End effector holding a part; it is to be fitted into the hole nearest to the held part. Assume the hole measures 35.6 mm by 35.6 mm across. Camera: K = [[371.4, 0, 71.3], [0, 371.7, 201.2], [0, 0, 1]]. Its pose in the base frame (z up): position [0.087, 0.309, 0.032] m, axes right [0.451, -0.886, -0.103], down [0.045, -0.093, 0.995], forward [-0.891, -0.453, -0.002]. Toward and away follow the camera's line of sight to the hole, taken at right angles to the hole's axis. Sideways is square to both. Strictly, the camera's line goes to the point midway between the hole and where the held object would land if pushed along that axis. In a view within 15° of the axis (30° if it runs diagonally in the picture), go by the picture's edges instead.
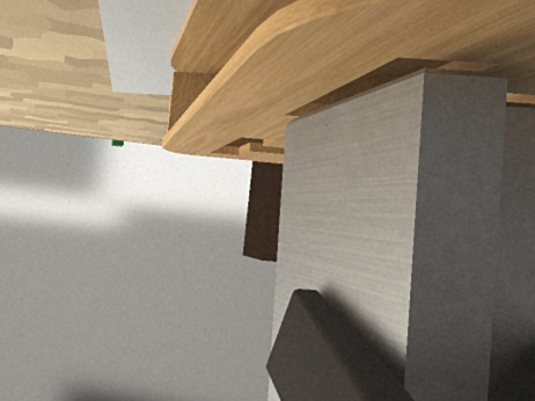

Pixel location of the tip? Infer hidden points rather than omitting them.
(430, 104)
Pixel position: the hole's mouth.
(424, 100)
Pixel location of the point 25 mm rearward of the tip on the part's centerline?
(421, 243)
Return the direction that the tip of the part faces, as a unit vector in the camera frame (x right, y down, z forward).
[0.07, -1.00, 0.00]
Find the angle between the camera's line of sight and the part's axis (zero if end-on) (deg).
76.5 degrees
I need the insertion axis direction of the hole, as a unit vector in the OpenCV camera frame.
[0.10, -0.99, 0.00]
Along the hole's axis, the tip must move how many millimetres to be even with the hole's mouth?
2.7 mm
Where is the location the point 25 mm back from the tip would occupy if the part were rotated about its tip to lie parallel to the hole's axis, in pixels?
(416, 243)
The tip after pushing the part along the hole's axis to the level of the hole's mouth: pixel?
(431, 89)
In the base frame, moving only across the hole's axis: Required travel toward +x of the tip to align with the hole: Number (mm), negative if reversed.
-3.1
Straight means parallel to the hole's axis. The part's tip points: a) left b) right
a
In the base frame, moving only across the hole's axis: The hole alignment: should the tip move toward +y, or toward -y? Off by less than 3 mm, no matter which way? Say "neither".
-y
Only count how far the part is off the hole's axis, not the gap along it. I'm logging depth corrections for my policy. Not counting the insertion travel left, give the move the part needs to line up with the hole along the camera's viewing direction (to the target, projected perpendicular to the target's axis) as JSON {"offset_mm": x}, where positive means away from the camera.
{"offset_mm": 6.5}
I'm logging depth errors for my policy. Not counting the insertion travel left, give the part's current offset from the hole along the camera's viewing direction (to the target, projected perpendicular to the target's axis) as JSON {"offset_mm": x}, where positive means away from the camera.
{"offset_mm": -6.5}
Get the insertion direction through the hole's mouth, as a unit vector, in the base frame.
[0.00, 0.00, -1.00]
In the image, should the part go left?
Yes
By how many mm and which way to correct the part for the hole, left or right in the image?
0.9 mm left
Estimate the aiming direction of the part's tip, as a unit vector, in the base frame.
[-0.02, 0.03, -1.00]
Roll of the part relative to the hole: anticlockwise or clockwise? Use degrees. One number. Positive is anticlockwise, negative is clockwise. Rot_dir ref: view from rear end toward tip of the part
-4.8
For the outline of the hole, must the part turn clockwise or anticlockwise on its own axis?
Anticlockwise
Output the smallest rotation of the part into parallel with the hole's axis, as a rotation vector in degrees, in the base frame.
[-2, -1, 0]
